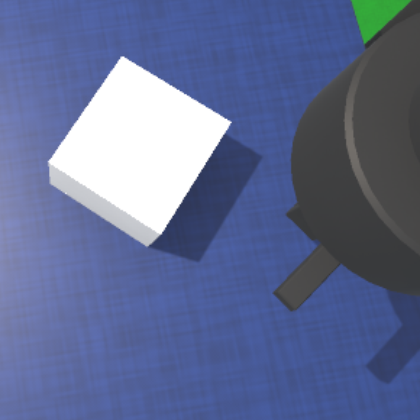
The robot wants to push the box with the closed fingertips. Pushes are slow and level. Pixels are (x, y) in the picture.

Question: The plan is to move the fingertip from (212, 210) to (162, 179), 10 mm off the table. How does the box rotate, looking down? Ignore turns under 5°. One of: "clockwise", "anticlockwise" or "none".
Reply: none
